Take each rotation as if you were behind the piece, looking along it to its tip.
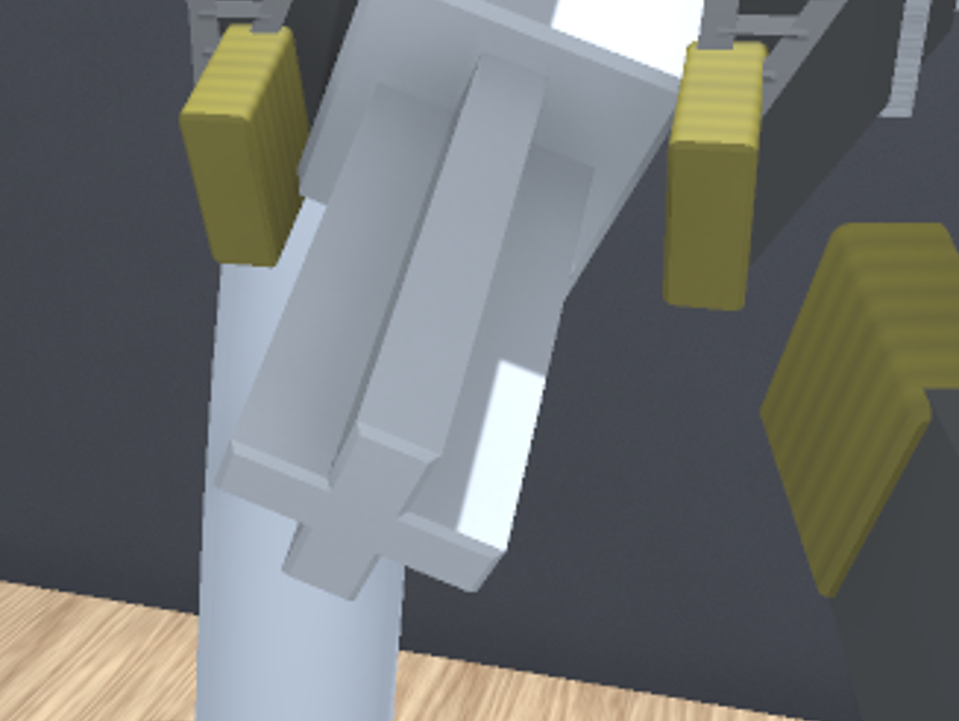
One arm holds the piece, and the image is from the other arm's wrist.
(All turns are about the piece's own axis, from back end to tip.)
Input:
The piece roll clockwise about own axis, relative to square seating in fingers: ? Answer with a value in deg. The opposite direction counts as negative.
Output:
-24
